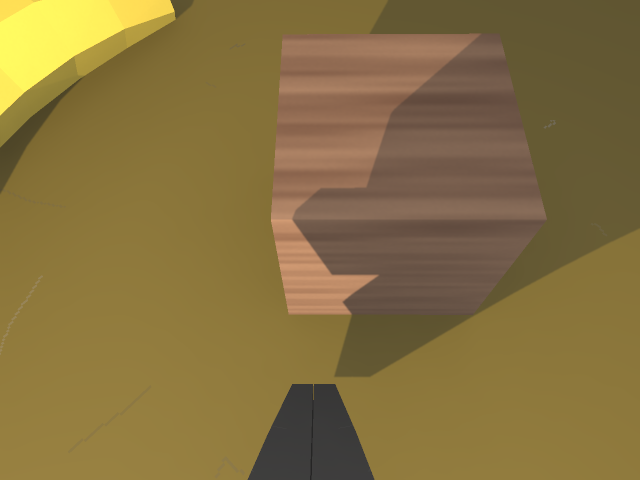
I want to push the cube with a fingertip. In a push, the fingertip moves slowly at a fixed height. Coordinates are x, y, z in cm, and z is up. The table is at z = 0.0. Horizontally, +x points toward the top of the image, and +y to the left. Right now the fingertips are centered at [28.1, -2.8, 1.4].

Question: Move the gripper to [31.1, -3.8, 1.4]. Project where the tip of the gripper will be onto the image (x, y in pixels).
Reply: [360, 264]

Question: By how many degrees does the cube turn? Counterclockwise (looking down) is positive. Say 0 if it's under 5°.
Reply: 0
